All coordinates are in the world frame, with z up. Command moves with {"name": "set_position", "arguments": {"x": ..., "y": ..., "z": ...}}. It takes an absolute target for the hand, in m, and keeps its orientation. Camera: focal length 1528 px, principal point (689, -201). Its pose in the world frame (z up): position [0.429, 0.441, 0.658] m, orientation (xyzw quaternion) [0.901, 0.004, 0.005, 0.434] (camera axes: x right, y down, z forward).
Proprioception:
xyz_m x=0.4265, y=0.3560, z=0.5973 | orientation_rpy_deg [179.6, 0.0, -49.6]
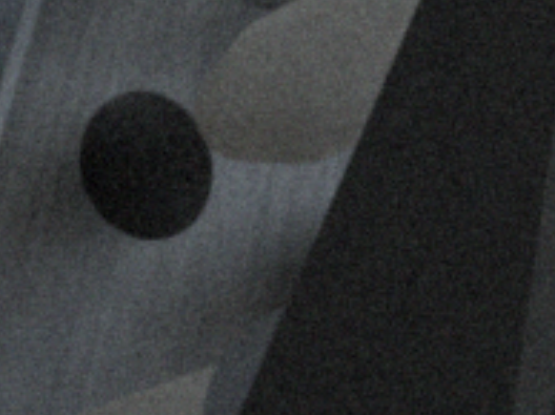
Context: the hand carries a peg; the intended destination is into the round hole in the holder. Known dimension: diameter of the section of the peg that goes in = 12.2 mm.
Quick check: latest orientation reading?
[179.6, 0.0, -49.6]
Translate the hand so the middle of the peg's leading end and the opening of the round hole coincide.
{"name": "set_position", "arguments": {"x": 0.4185, "y": 0.3509, "z": 0.5992}}
